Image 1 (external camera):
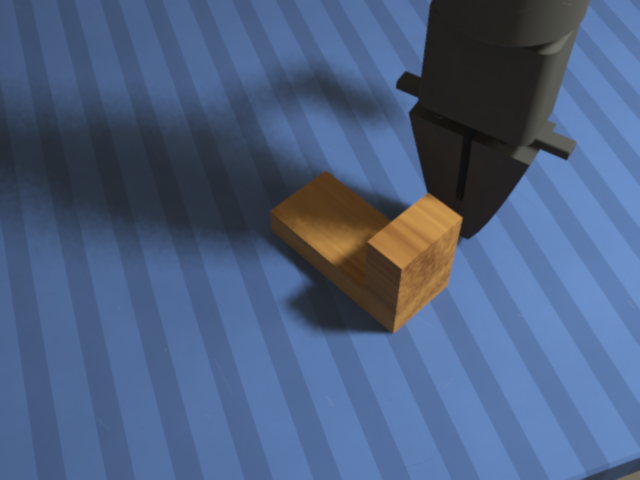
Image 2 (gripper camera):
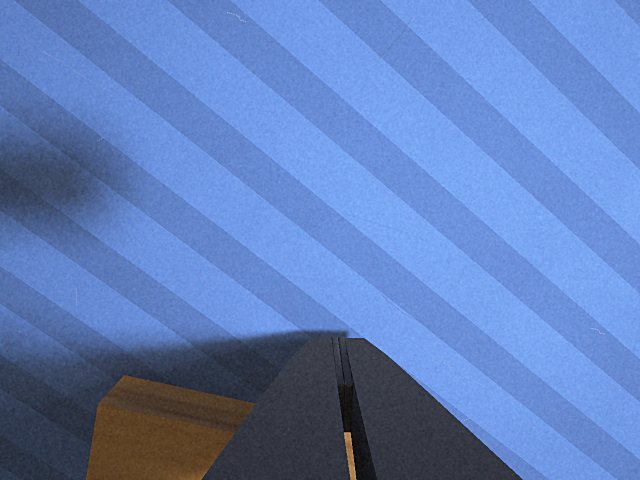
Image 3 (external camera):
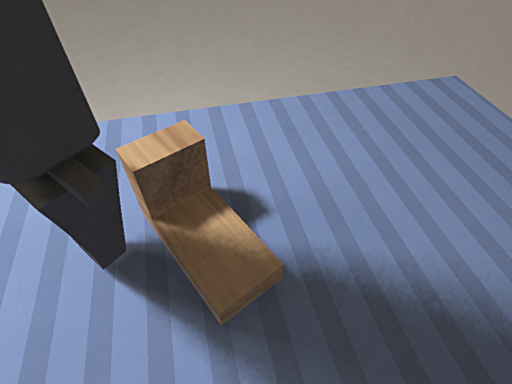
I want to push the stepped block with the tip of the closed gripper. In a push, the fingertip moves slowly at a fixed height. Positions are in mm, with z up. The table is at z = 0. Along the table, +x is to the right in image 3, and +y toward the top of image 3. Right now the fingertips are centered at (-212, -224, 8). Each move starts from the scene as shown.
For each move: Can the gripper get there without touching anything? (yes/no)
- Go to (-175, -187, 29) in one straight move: no
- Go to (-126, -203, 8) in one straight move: no
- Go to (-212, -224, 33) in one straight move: yes
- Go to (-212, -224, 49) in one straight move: yes
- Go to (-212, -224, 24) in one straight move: yes
